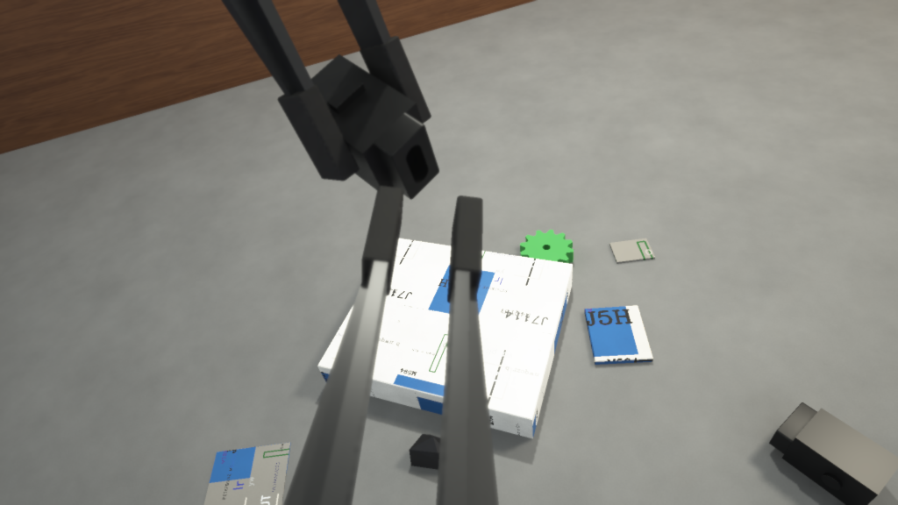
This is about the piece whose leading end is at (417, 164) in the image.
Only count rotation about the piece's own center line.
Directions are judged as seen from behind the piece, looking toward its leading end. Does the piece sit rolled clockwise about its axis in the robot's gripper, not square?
Yes
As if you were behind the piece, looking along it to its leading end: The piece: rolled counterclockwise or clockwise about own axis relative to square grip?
Clockwise
